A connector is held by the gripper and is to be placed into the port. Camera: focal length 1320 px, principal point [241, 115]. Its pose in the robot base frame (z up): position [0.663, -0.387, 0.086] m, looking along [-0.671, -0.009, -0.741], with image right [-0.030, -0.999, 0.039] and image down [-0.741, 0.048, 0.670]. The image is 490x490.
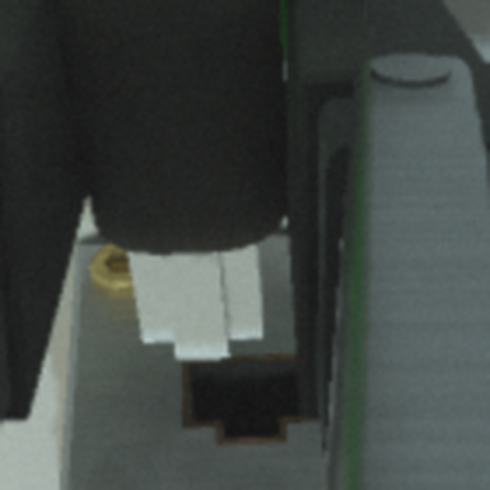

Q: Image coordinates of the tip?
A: [203, 315]
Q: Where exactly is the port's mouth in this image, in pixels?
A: [249, 389]
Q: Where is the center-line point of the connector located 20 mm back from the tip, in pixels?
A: [186, 169]
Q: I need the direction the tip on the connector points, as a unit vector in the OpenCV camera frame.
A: [0.06, 0.75, 0.66]
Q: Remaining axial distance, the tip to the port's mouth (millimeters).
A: 9.1 mm
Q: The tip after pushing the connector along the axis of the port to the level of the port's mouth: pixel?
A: [208, 371]
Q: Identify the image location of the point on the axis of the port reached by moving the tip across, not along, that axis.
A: [246, 333]
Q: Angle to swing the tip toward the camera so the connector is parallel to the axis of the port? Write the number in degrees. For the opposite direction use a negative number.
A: -1
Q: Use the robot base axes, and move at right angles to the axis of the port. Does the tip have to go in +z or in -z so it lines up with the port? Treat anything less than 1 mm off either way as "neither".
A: +z
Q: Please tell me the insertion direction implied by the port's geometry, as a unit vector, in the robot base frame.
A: [-1.00, 0.00, 0.00]
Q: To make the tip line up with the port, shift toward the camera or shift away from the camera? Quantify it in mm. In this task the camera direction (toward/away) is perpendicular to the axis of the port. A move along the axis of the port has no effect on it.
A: 2.5 mm toward
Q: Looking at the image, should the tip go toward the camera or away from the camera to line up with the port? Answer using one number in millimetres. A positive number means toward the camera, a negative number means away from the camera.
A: 2.5
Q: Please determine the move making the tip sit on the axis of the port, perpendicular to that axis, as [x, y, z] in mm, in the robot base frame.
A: [0.0, -4.1, 2.5]
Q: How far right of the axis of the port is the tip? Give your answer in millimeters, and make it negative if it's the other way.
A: -4.1
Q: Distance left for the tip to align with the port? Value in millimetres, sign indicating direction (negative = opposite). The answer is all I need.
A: -4.1
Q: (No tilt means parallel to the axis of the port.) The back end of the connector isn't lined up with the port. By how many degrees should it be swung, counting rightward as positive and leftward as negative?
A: +2°
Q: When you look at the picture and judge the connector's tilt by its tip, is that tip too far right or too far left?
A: The tip is too far right.
